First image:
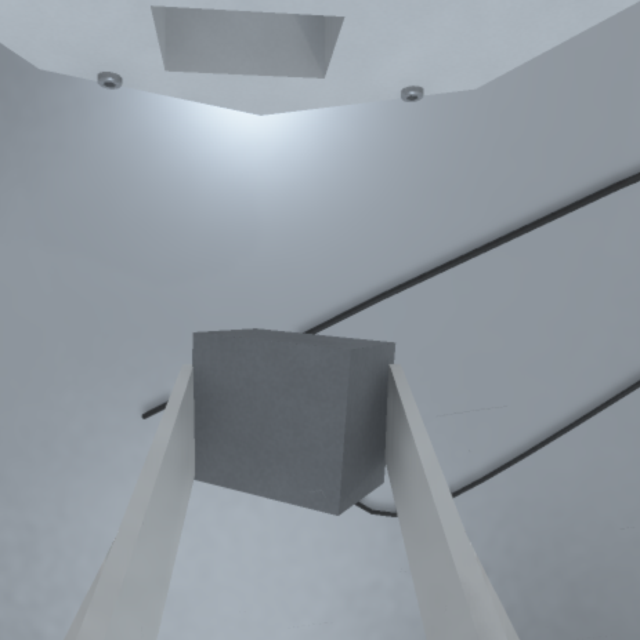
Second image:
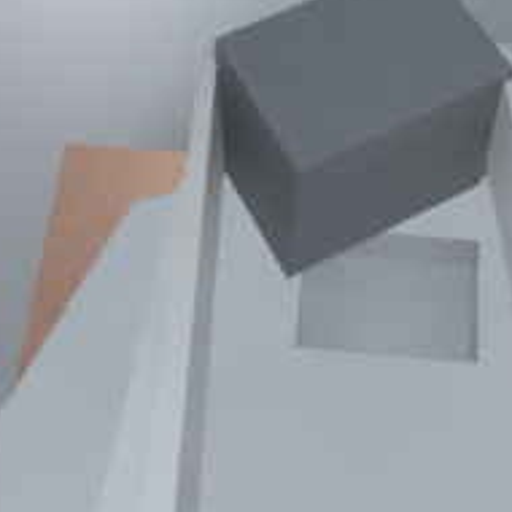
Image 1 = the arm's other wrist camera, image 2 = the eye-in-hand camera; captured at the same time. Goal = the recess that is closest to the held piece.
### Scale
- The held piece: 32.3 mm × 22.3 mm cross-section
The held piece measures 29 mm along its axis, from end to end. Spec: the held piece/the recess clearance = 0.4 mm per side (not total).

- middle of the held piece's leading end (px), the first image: (296,337)
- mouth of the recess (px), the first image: (247,46)
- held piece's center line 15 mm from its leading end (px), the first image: (291,413)
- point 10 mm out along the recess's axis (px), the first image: (247,99)
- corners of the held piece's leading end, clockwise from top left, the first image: (193,332), (255,328), (395,342), (350,349)
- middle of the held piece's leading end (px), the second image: (347,169)
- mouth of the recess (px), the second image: (389,292)
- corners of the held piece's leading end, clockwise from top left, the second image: (214,155), (399,74), (479,184), (287,279)
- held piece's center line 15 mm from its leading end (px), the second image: (355,113)
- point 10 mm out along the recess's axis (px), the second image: (392,275)
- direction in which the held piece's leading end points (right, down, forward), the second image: [-0.05, 0.63, 0.77]
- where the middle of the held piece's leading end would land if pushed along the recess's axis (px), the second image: (339,289)
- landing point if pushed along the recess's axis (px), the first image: (296,48)
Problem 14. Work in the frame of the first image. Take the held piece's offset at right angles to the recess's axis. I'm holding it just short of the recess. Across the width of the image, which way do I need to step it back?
To the left.
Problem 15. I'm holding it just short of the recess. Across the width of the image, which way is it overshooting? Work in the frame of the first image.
To the right.
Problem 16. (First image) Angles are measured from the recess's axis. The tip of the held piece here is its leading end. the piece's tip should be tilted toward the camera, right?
no
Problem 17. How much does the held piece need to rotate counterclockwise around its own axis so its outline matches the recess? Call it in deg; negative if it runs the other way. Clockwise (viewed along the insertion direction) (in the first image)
-34
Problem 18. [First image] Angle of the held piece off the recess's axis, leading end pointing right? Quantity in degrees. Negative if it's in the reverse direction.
3
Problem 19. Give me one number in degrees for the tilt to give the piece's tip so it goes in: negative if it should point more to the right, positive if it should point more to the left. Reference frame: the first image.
+3°
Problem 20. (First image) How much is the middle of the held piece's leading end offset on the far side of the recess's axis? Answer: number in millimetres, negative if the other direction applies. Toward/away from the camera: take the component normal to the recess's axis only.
0
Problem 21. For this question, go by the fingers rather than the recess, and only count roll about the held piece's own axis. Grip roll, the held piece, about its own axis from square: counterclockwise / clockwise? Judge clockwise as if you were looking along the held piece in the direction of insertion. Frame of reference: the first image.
counterclockwise
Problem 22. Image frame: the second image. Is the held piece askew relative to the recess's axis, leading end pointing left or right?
left
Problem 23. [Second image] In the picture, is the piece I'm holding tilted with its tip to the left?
Yes
